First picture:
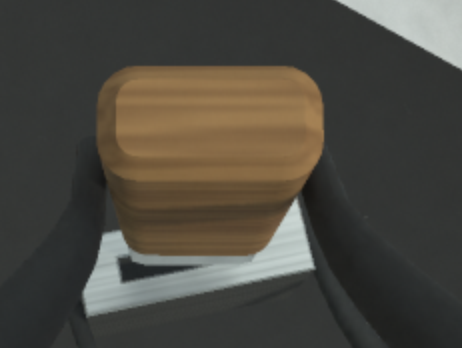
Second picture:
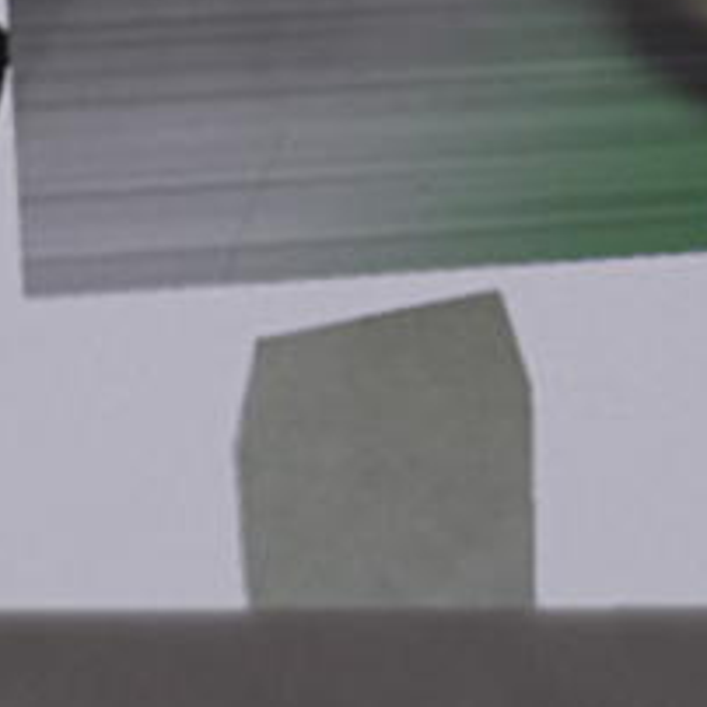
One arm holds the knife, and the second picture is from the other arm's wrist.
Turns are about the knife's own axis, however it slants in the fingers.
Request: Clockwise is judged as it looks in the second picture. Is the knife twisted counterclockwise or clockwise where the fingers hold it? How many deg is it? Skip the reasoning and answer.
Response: 0°

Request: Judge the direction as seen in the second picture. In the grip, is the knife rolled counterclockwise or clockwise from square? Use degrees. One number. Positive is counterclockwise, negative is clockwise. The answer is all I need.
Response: 0

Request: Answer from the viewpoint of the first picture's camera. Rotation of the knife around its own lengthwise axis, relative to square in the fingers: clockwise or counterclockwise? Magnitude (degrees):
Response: 0°
